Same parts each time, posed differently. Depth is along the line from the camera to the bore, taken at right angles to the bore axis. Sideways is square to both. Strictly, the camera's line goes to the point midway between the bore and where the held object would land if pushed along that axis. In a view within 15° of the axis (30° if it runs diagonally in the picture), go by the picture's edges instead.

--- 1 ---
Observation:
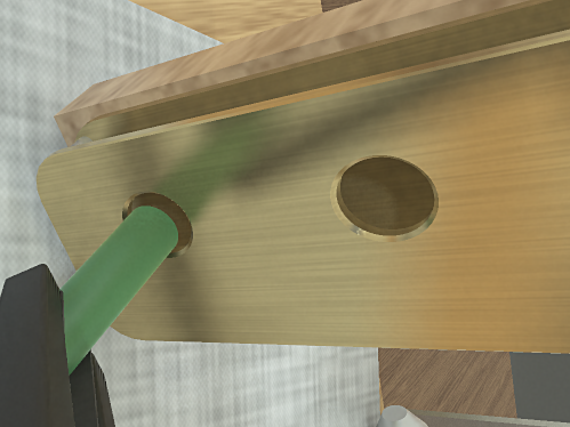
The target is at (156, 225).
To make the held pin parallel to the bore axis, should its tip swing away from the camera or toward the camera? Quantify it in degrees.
0°

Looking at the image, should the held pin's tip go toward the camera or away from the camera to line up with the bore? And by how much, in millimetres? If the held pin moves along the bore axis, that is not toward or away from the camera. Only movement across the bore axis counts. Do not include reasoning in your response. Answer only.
0.0 mm

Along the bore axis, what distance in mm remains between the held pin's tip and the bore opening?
0.7 mm

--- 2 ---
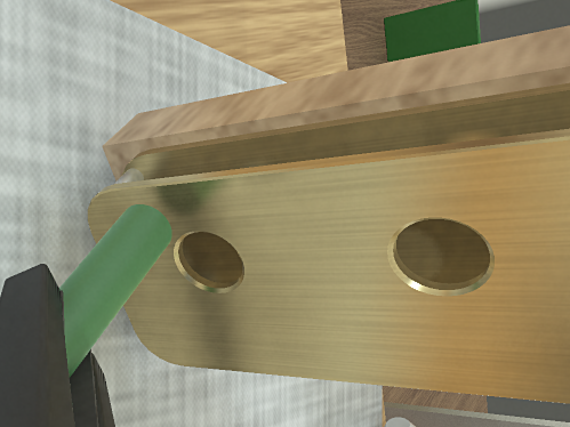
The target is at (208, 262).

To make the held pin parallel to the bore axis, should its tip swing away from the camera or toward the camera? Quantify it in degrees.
2° toward

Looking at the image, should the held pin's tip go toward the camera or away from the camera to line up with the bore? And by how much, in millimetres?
4.0 mm away

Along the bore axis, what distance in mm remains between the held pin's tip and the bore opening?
6.3 mm

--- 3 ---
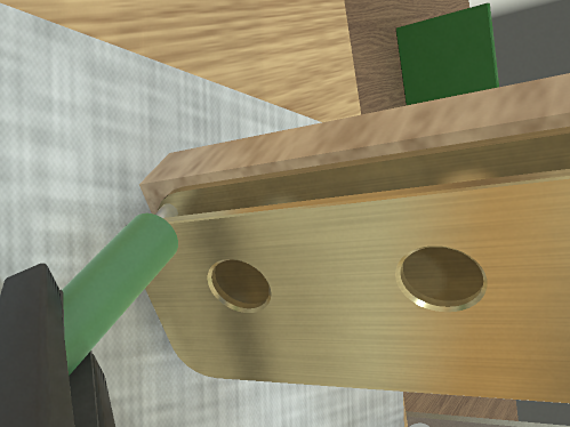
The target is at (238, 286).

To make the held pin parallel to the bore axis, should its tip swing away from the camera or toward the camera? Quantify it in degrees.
3° toward

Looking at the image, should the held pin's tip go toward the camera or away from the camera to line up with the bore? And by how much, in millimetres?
20.2 mm away

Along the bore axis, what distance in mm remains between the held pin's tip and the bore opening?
22.8 mm
